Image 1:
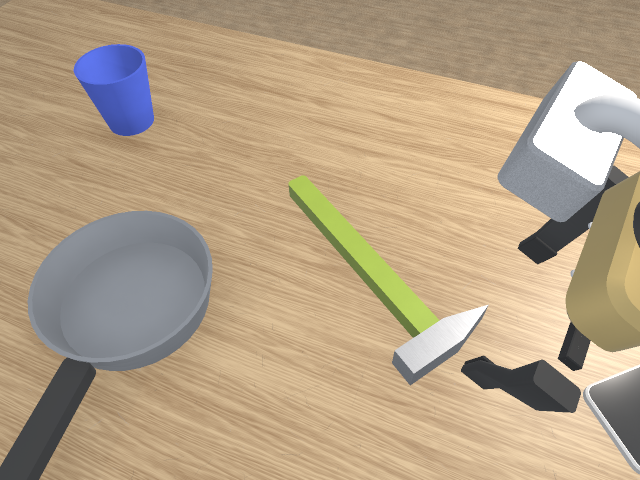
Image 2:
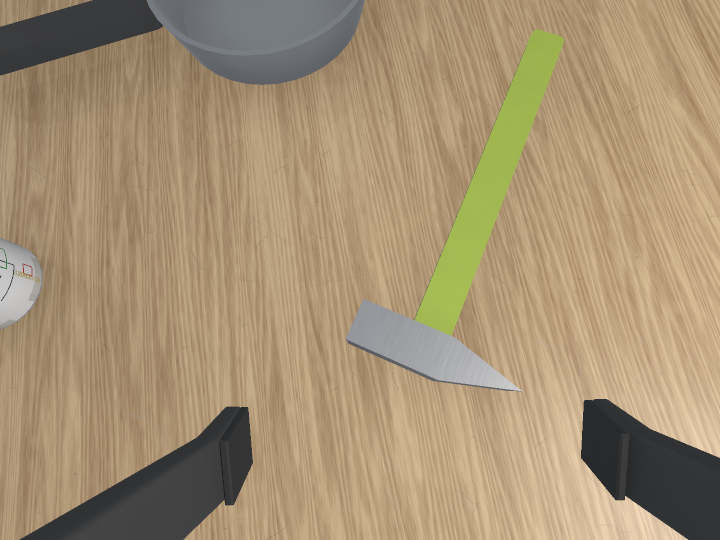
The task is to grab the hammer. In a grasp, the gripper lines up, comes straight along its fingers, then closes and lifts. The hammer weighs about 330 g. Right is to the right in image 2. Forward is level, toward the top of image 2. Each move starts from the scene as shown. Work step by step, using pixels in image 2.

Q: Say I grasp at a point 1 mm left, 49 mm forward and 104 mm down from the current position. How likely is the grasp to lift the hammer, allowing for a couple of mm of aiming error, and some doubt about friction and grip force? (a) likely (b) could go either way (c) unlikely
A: Open fingertips: (309, 321) and (478, 317)
Their height above the table: 8 mm
Way in: clear.
The fingers overlap it by 21 mm from their tips.
Width at the pads: 61 mm
Once gripped, the pads press on it about 10° from head-on.
Weight: about 330 g
Center of mass: (428, 323)
The pads can hold that.
Answer: a

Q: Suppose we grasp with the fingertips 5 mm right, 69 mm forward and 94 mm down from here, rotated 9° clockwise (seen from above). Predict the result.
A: Open fingertips: (320, 268) and (492, 288)
Their height above the table: 18 mm
Way in: clear.
The fingers overlap it by 3 mm from their tips.
Width at the pads: 20 mm
Once gripped, the pads press on it head-on.
Weight: about 330 g
Center of mass: (428, 323)
The pads can hold that.
Answer: It's held firmly, and lifts cleanly.

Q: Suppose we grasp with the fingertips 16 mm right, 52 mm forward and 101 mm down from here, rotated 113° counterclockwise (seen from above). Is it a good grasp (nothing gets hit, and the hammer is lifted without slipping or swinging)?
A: Open fingertips: (387, 239) and (464, 393)
Their height above the table: 11 mm
Way in: a finger hits the hammer at (500, 388).
Answer: No
